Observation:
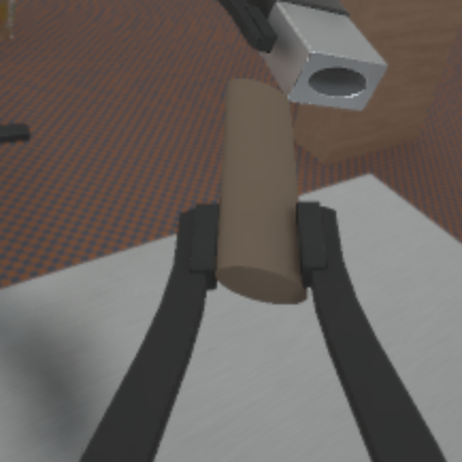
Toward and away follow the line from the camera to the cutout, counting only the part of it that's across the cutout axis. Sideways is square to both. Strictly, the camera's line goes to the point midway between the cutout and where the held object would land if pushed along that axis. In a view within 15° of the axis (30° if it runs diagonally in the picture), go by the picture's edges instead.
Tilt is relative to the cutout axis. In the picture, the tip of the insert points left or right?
right
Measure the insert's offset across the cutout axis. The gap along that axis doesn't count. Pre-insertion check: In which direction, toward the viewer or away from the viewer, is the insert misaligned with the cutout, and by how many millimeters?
Toward the viewer, 19.4 mm
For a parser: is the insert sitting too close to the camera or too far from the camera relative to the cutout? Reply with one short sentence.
It is too close to the camera.
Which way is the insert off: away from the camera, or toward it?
toward
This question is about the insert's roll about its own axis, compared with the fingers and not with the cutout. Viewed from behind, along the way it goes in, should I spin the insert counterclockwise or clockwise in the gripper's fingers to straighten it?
counterclockwise
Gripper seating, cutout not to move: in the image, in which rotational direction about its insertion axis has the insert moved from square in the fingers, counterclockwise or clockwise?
Clockwise
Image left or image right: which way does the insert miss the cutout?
Image left
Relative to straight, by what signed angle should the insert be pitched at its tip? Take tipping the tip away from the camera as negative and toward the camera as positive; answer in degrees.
+15°
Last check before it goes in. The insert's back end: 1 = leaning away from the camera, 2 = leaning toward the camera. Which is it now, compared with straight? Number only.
2
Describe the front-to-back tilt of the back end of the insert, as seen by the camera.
Leaning toward the camera
